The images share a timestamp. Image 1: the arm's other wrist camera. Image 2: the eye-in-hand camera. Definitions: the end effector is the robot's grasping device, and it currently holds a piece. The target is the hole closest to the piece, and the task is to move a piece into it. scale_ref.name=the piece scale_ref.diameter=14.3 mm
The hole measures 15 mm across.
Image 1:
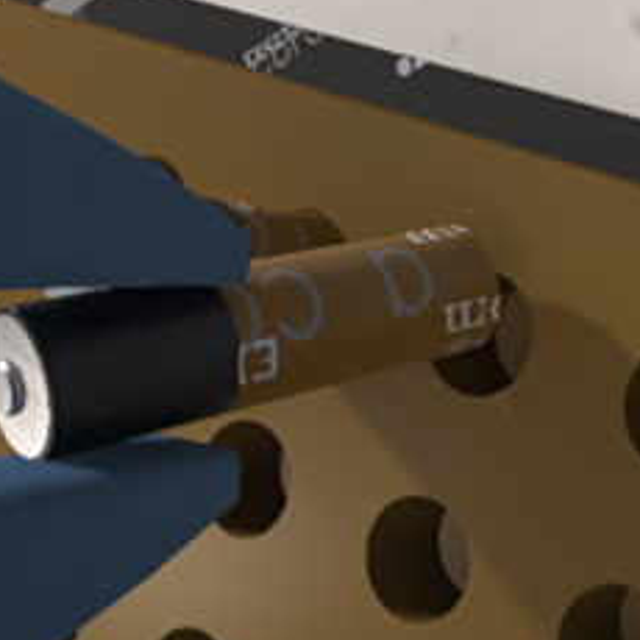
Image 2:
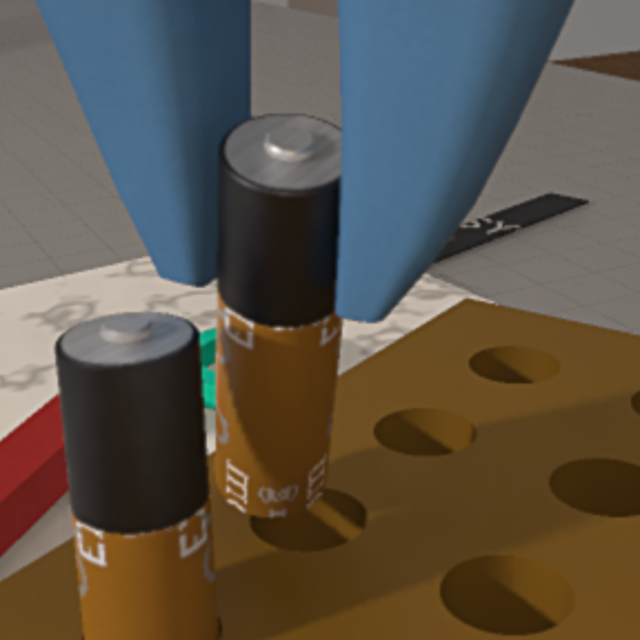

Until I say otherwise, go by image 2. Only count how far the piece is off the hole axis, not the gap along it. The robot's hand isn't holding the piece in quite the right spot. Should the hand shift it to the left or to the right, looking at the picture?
It should shift it to the right.
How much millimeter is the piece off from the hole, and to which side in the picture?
4.5 mm to the left
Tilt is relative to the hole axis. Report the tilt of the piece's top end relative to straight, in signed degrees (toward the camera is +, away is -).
+21°
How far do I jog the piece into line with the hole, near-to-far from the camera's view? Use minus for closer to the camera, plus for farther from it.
-2.7 mm
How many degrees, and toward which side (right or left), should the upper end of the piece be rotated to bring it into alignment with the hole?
4° to the left
